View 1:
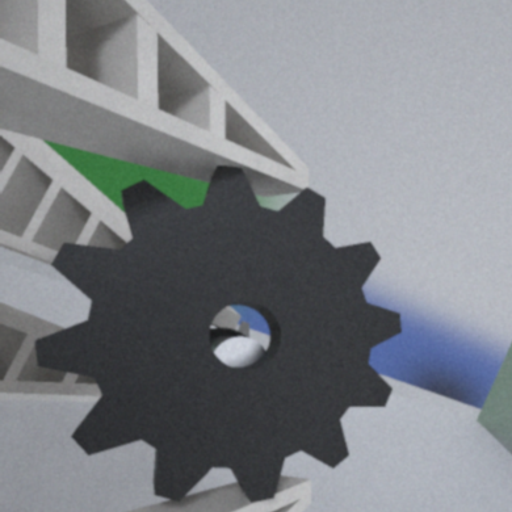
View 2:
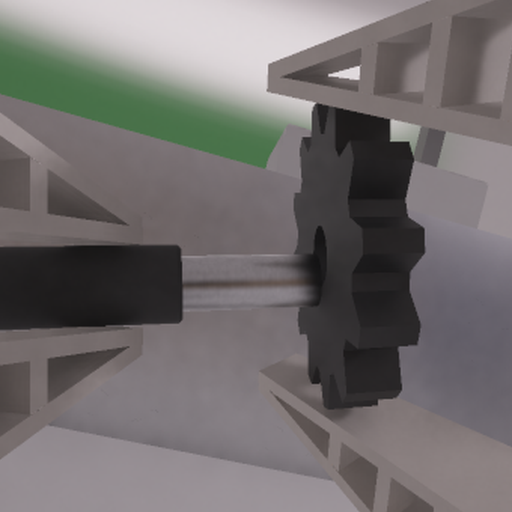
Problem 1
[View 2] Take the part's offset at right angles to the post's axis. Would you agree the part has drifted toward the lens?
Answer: Yes

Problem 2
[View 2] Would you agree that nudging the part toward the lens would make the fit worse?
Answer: Yes

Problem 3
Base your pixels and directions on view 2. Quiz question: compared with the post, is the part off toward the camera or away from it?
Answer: Toward it

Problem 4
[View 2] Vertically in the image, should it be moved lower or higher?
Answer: Lower

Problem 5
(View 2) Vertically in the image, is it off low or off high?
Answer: High

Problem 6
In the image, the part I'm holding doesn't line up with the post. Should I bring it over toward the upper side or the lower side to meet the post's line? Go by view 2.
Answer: lower
